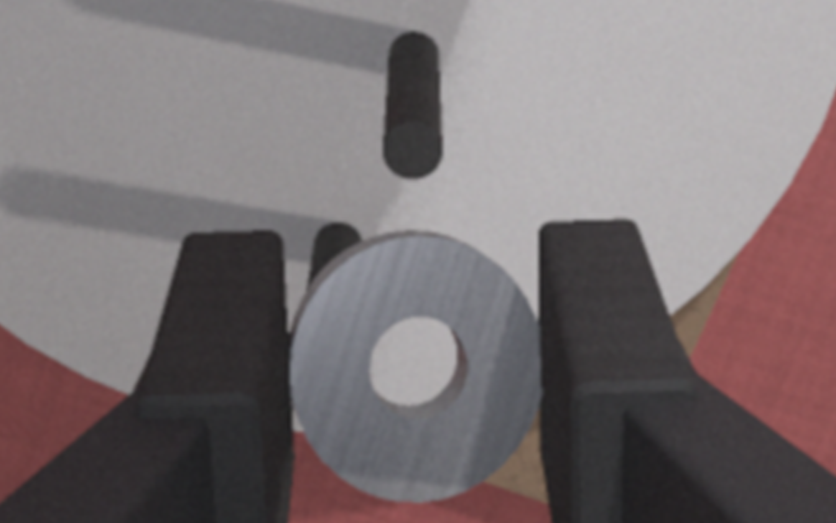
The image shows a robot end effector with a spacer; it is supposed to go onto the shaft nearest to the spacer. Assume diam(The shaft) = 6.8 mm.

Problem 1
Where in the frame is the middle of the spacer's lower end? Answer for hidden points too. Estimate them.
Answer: (409, 355)
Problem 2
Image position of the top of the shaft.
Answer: (412, 151)
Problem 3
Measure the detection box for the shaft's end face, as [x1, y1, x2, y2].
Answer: [382, 122, 443, 179]
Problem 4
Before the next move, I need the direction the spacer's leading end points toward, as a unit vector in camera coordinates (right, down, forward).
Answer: [-0.15, 0.11, 0.98]
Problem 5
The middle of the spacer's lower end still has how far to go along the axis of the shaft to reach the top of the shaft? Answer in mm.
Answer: 44.3 mm
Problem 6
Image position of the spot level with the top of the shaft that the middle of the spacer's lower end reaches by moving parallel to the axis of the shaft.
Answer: (412, 145)
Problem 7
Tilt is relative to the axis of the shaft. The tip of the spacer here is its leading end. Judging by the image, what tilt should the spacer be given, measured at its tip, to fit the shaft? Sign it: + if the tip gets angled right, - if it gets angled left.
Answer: 9°
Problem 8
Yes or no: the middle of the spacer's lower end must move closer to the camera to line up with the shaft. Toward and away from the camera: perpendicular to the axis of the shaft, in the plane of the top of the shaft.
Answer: No
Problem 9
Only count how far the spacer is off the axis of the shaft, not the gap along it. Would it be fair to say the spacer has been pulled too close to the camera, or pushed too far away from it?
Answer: pulled
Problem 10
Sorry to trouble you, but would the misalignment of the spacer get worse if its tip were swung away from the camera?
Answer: Yes
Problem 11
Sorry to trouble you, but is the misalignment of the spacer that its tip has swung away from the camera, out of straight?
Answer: Yes
